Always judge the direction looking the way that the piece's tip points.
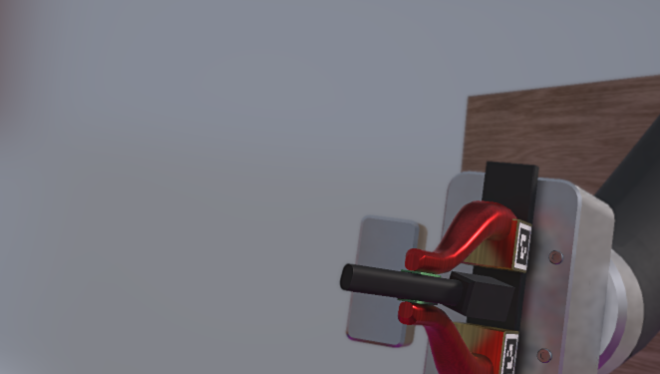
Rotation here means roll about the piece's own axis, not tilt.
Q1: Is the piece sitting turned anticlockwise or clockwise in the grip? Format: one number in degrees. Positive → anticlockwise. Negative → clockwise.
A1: 12
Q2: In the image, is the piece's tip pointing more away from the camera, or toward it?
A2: Toward
